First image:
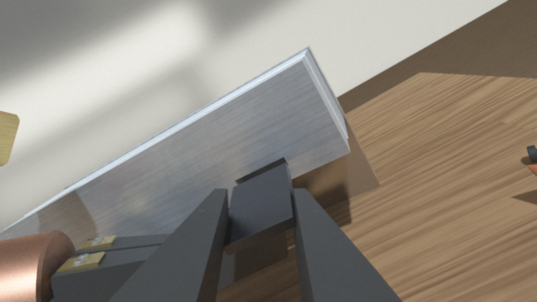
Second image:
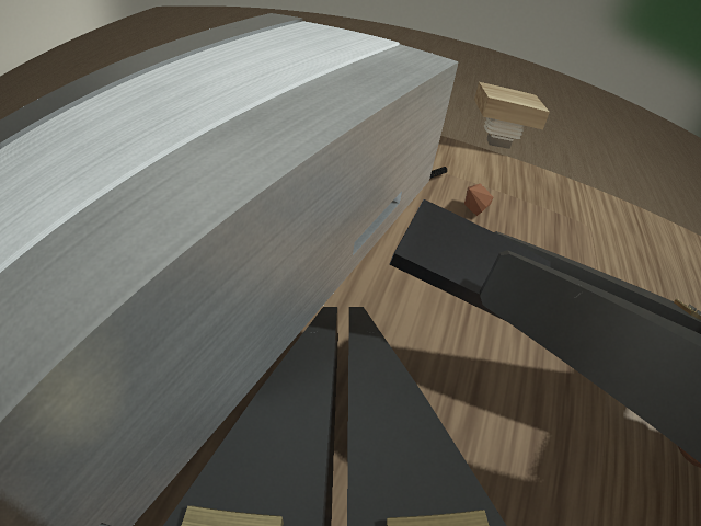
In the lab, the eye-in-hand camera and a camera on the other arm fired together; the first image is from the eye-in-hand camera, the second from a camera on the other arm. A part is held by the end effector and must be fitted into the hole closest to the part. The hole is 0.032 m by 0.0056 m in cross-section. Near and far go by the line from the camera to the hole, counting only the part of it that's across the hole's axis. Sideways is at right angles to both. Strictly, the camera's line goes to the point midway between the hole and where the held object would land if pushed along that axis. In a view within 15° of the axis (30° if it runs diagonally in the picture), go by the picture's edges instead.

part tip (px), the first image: (261, 178)
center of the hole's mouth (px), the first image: (261, 173)
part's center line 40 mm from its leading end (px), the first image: (259, 222)
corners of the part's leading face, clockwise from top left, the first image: (233, 187), (285, 162), (290, 169), (237, 194)
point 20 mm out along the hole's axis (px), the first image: (254, 189)
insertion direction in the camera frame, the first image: [0.15, -0.35, 0.92]
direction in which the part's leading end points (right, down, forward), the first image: [0.00, -0.38, 0.92]
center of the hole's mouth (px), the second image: (379, 220)
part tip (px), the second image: (407, 229)
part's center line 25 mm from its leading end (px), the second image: (479, 263)
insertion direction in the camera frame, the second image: [-0.85, -0.43, 0.30]
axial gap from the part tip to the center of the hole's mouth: 9.2 mm
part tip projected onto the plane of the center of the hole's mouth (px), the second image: (382, 217)
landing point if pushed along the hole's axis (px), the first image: (264, 171)

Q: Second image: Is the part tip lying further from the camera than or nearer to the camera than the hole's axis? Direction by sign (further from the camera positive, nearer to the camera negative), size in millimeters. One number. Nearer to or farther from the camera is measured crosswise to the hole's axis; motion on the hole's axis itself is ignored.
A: +1.4

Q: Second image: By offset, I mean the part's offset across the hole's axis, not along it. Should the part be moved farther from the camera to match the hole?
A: No

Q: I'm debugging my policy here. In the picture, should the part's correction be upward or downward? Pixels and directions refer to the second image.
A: Downward

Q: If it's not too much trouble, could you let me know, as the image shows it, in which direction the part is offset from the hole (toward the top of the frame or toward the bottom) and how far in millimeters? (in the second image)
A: Toward the top of the frame, 1.4 mm

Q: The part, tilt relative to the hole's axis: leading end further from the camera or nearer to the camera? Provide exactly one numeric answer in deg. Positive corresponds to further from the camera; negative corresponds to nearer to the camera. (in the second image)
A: -8.9

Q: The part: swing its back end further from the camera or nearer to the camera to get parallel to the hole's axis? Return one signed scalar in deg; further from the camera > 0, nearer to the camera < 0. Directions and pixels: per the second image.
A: -8.9

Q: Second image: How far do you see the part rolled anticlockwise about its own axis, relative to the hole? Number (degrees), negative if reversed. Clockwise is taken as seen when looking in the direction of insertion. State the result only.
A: -2.8

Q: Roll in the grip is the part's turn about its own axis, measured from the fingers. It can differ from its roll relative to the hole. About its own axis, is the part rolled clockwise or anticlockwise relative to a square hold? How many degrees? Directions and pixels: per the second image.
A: anticlockwise, 27.6°

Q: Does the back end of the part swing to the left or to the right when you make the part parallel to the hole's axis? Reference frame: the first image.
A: left

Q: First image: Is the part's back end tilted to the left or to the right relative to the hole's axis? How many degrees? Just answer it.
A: right, 8.9°
